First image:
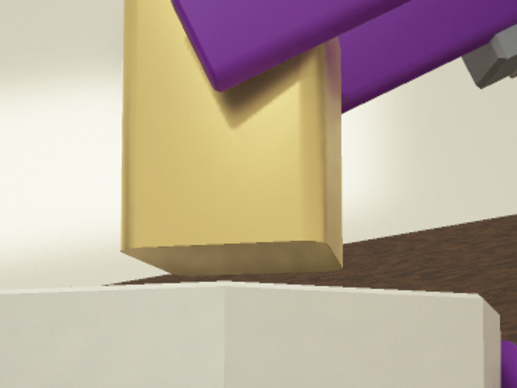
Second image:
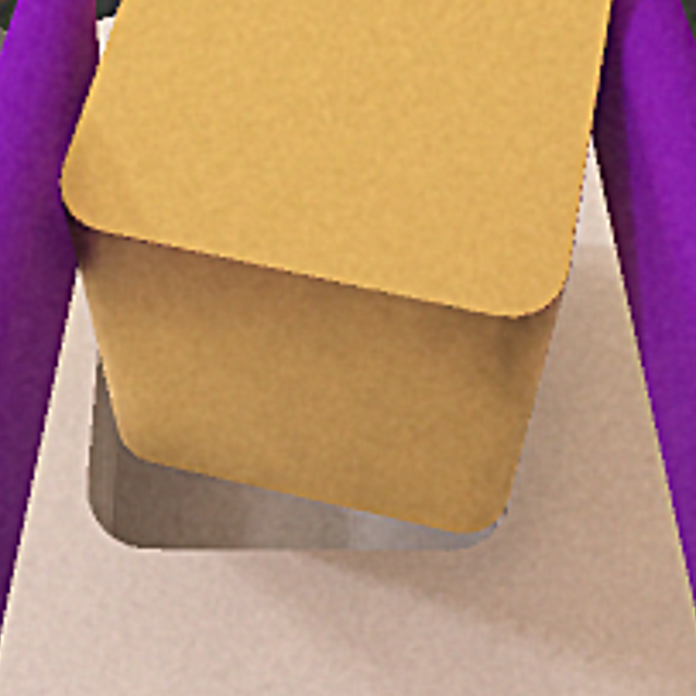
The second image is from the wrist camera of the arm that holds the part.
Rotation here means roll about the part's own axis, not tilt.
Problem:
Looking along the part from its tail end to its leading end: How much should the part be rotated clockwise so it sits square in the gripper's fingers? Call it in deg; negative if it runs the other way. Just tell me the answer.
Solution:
-13
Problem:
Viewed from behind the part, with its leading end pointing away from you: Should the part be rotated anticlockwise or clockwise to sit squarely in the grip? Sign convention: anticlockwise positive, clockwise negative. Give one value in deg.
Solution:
13
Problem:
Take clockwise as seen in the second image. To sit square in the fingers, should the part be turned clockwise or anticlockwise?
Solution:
Anticlockwise
